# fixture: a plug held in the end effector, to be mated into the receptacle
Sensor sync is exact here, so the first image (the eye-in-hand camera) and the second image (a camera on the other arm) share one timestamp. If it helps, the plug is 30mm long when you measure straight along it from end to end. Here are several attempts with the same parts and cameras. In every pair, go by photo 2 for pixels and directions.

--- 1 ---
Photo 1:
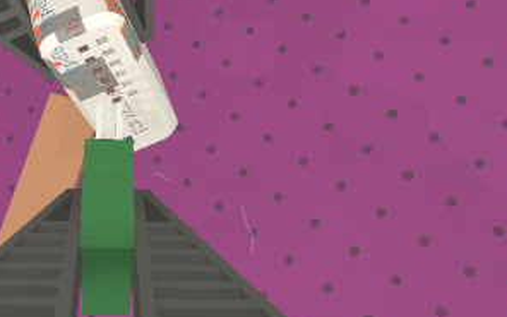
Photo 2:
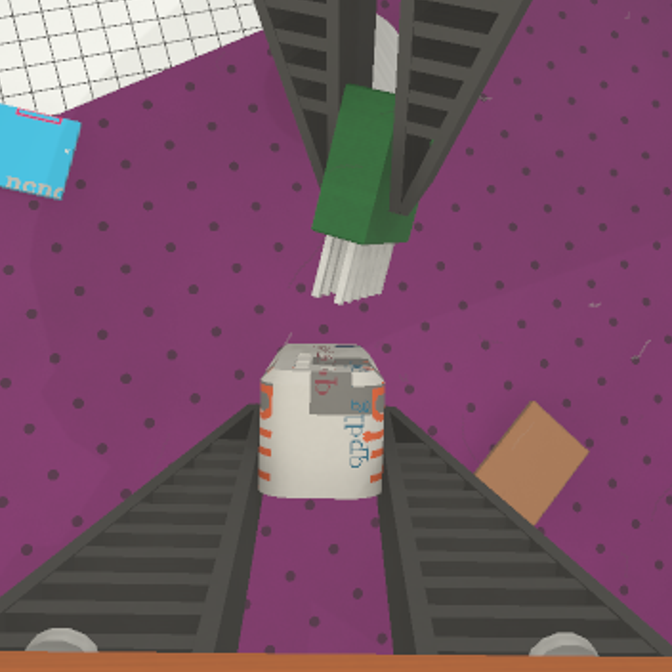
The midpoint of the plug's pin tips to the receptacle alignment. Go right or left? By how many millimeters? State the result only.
left, 5 mm
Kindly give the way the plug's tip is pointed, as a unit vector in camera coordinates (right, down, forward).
[-0.24, 0.95, 0.17]
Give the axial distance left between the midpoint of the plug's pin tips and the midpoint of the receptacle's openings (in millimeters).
10 mm

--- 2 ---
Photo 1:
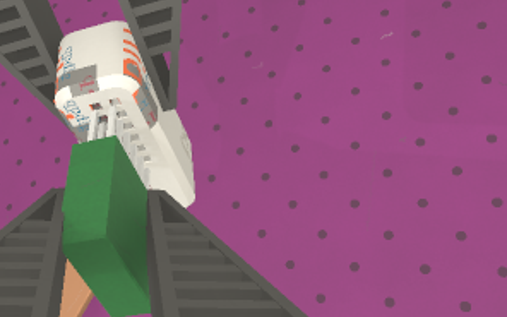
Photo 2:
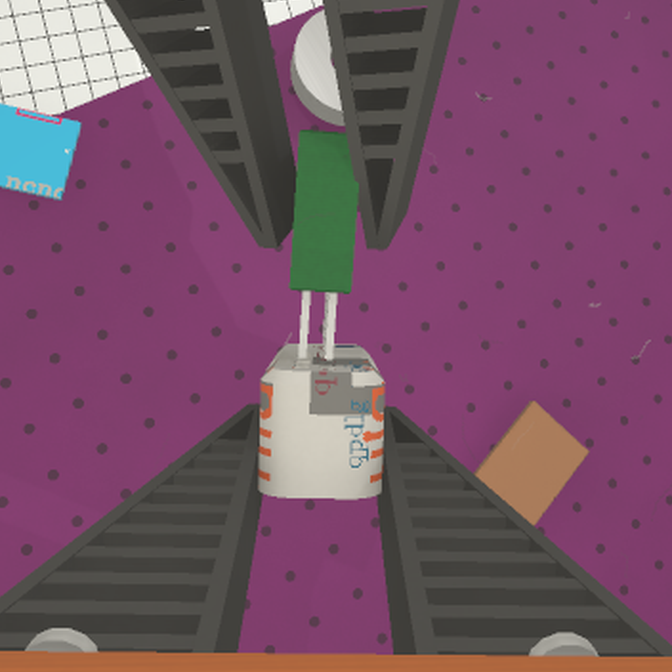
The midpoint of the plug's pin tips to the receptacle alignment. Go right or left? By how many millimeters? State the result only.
0 mm
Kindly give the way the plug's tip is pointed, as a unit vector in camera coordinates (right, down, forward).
[-0.07, 0.99, 0.11]
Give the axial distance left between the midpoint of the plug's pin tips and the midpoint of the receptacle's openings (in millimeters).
2 mm

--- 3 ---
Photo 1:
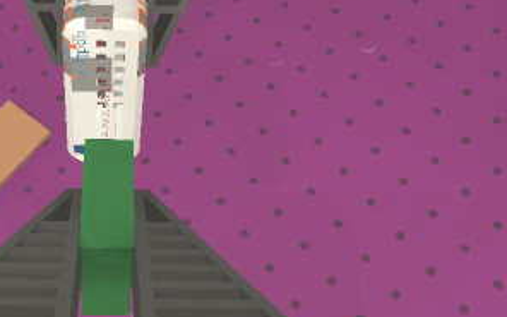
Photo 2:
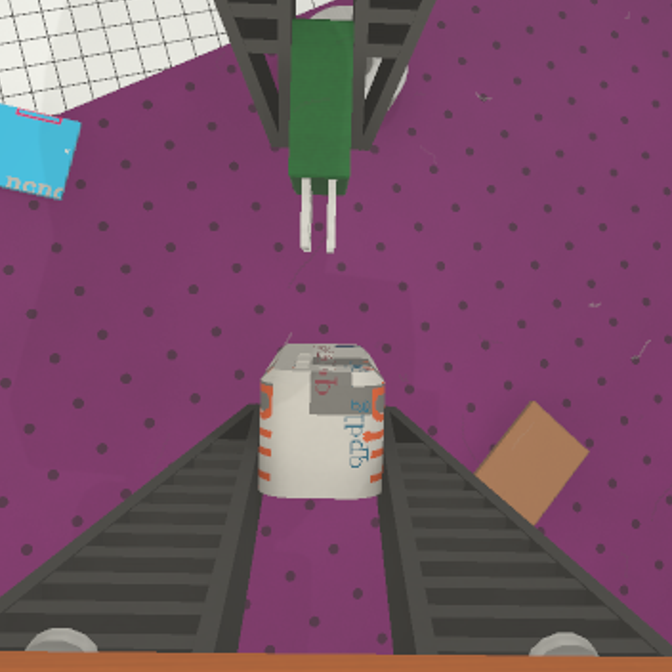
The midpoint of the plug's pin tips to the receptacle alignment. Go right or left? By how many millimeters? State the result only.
0 mm
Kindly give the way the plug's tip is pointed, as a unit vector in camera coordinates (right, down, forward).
[-0.03, 1.00, 0.03]
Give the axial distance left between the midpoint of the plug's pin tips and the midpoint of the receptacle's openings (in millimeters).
16 mm

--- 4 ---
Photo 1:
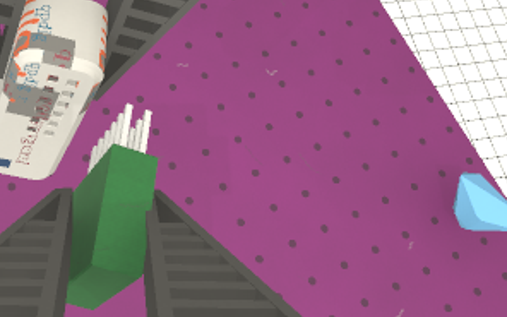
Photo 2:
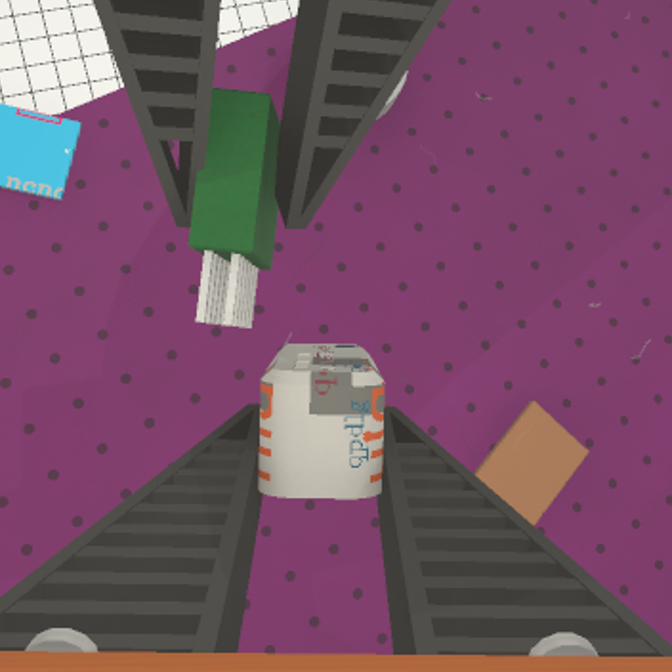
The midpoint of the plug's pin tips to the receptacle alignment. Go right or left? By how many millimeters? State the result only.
right, 13 mm
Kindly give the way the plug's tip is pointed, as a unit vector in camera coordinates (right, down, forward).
[-0.11, 0.99, -0.06]
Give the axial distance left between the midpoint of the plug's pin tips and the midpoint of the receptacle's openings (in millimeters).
5 mm
